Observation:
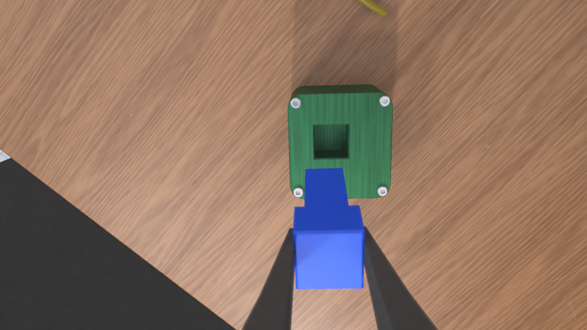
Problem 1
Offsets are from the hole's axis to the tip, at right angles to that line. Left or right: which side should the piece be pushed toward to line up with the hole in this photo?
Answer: right
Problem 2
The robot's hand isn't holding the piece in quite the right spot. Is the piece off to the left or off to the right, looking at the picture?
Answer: It's off to the left.
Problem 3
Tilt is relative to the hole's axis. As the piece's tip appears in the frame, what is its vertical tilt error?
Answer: Tip tilted up
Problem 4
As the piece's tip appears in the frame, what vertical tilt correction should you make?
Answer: Tip tilted down
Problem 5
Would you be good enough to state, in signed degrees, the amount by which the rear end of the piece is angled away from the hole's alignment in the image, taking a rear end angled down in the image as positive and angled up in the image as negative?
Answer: +7°
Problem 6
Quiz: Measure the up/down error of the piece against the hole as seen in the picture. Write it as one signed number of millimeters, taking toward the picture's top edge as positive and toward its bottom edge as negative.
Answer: -12.4 mm
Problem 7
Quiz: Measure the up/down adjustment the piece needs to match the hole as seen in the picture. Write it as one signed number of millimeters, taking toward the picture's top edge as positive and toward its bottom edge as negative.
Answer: +12.4 mm
